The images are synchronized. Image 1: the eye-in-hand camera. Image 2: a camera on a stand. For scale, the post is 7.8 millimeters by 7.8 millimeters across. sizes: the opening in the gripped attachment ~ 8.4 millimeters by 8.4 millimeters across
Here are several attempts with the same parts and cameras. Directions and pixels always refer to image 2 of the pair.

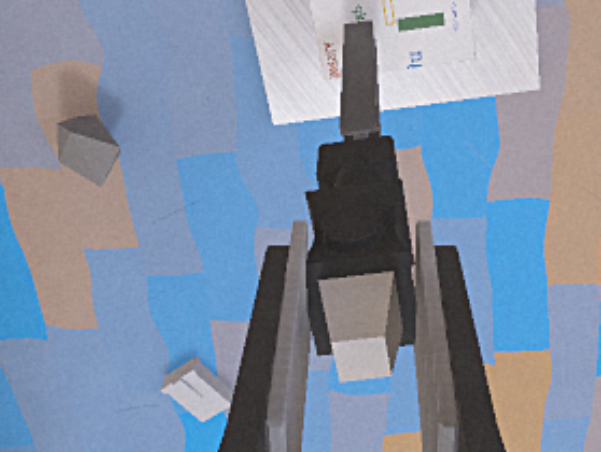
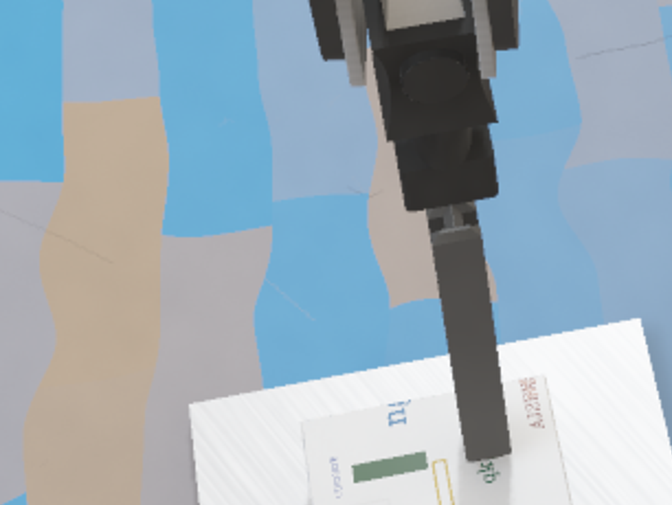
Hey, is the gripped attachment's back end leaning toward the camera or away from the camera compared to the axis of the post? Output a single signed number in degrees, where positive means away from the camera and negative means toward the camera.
0.1

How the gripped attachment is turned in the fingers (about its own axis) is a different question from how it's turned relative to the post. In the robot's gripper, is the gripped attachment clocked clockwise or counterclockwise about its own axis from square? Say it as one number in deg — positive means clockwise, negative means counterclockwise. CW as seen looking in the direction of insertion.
-8.4

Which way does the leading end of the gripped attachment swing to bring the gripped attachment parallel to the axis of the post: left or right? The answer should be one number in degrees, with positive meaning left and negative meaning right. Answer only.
0.0

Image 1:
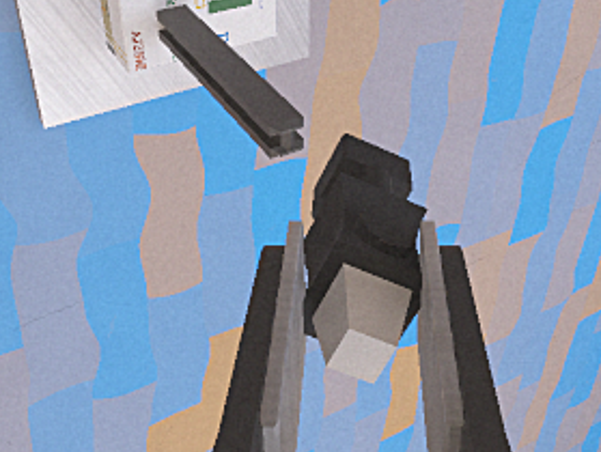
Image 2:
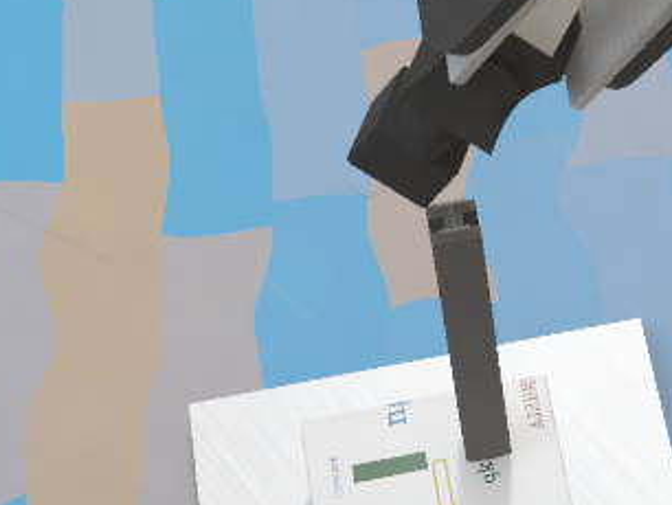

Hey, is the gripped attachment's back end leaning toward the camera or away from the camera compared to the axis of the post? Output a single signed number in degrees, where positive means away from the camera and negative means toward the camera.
-8.6

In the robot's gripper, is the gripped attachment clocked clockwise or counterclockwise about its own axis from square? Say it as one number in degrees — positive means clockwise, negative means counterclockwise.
26.0

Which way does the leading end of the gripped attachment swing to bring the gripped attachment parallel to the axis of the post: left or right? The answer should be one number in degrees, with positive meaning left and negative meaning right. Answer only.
-33.4

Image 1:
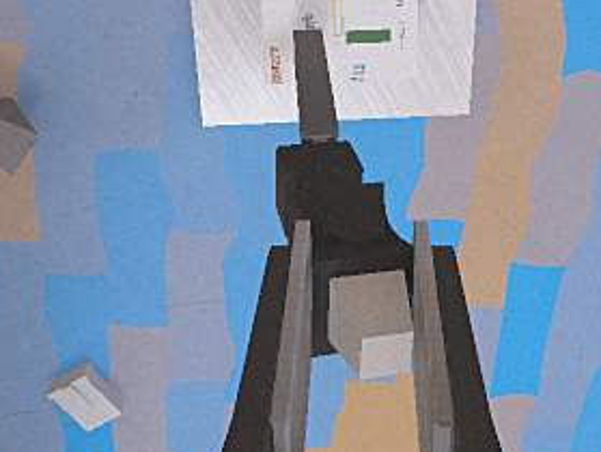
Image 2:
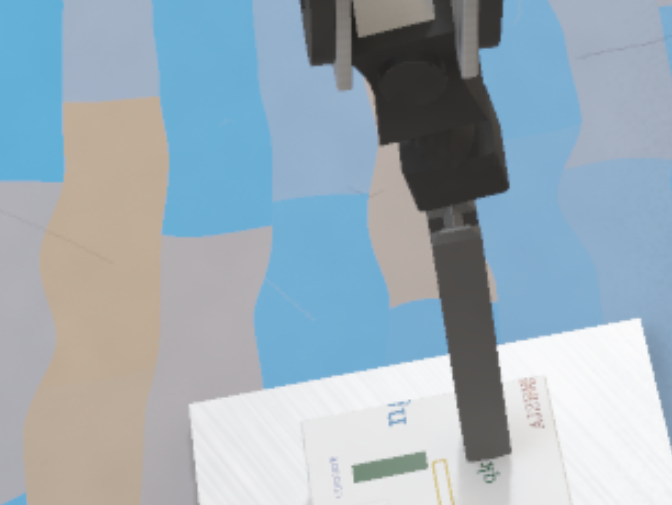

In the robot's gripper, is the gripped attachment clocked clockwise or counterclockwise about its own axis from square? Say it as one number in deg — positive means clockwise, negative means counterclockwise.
2.7

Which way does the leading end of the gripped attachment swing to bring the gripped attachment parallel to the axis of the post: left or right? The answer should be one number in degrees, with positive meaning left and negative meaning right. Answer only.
8.7

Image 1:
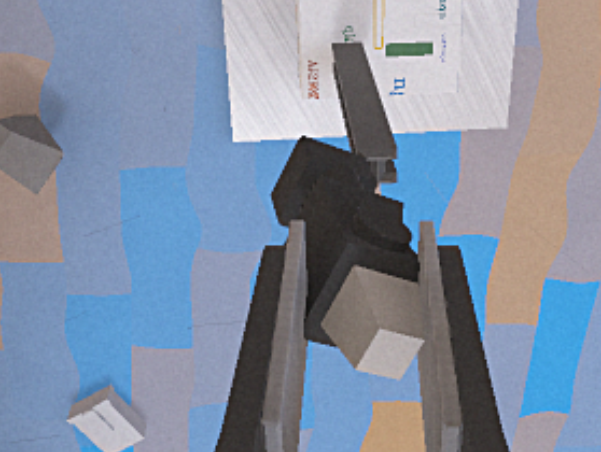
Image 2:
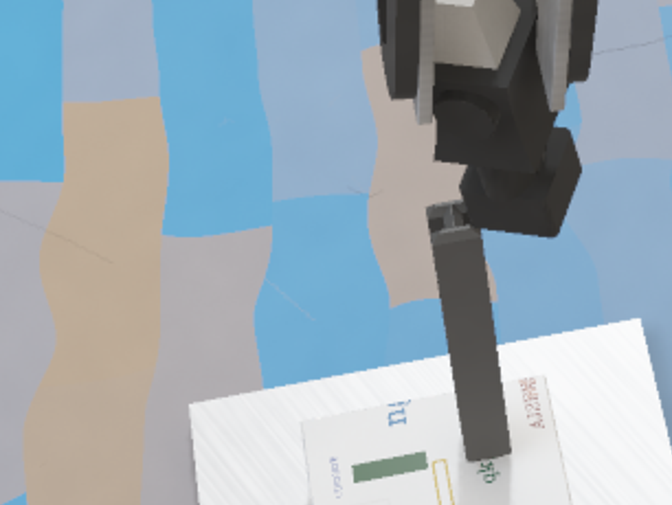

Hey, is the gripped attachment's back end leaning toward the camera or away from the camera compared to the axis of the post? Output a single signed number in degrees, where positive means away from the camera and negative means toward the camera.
-0.1

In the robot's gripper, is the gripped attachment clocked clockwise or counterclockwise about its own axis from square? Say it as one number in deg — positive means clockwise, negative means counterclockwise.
27.6

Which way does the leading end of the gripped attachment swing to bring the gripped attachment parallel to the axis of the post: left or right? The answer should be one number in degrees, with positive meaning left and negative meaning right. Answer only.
7.5

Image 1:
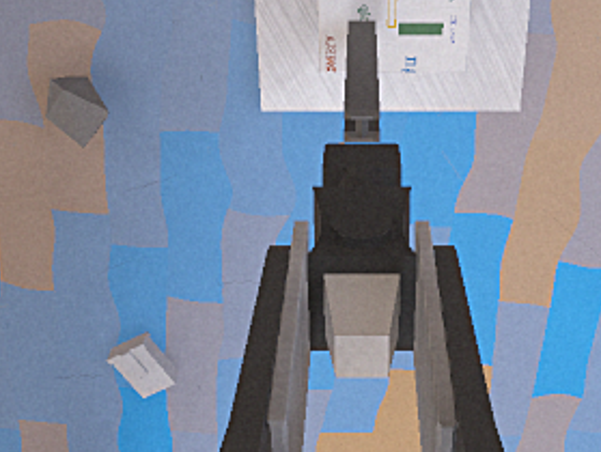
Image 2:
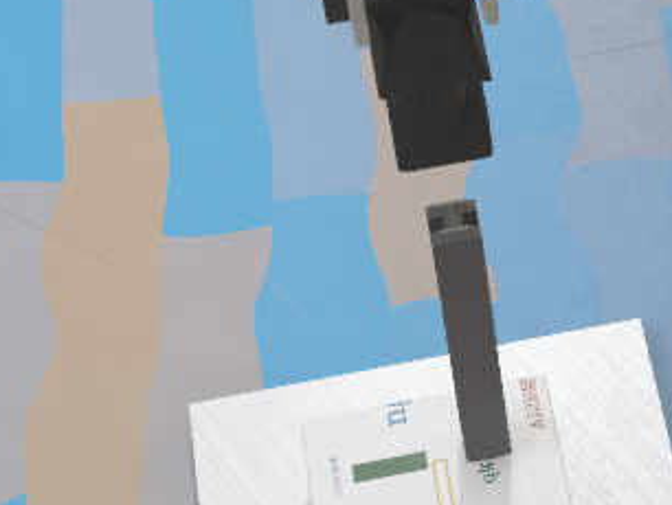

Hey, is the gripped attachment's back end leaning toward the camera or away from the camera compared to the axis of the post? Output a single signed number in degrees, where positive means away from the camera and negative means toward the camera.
0.0

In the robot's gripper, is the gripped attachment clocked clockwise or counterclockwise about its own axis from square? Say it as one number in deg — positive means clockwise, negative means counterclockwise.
0.0

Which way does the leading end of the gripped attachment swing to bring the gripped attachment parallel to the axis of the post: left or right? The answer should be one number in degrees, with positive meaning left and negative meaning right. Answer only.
0.0
